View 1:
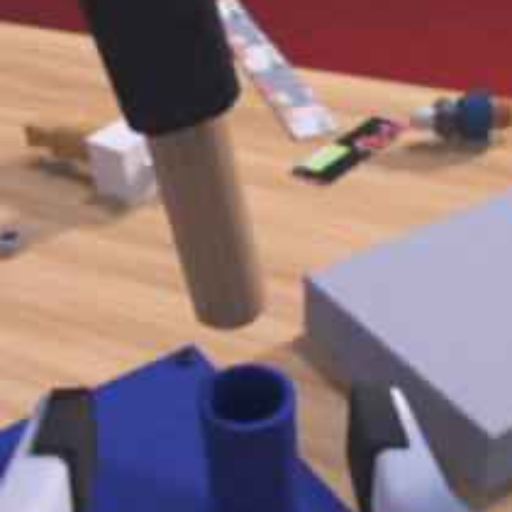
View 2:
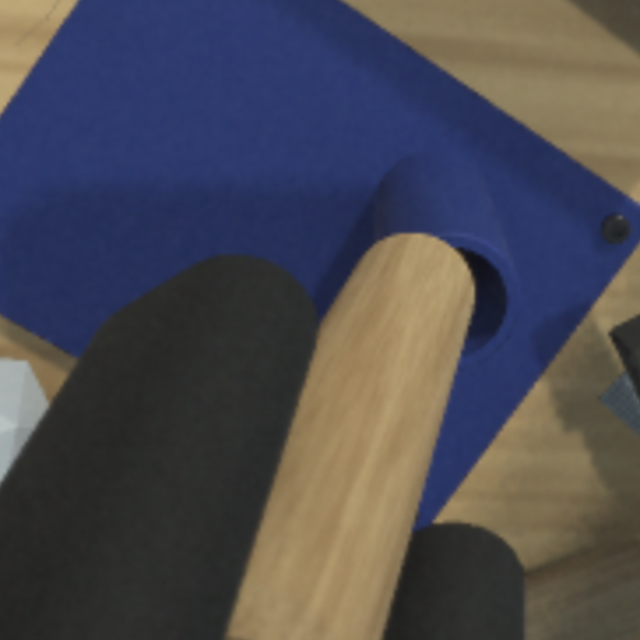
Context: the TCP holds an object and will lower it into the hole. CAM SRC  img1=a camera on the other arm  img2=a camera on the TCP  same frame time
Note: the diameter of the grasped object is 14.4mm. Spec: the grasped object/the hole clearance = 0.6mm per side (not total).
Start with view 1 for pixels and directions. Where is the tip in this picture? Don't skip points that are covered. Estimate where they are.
[234, 315]
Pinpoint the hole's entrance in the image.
[246, 395]
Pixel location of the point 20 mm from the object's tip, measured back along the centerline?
[210, 222]
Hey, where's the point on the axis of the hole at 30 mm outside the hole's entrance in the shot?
[235, 268]
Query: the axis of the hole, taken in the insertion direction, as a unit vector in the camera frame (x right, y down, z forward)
[0.06, 0.76, 0.65]
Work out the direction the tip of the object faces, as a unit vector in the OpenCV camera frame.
[0.20, 0.82, 0.54]
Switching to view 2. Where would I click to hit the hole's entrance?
[448, 303]
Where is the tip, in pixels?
[415, 287]
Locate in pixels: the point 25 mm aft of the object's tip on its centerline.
[377, 373]
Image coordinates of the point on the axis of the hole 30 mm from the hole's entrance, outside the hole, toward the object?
[466, 416]
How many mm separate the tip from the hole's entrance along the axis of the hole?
13 mm
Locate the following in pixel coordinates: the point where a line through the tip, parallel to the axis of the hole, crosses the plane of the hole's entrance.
[411, 249]
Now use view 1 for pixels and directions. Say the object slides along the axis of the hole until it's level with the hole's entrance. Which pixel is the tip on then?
[238, 365]
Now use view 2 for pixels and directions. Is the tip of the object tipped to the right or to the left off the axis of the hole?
right
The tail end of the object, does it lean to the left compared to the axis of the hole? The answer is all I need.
yes
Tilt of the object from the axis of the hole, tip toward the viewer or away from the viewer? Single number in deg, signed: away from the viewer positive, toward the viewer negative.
+4
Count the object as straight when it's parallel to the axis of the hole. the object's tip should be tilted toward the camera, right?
yes
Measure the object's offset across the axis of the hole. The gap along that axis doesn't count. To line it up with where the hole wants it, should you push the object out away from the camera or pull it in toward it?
Push out
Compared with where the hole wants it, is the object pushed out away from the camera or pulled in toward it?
Pulled in
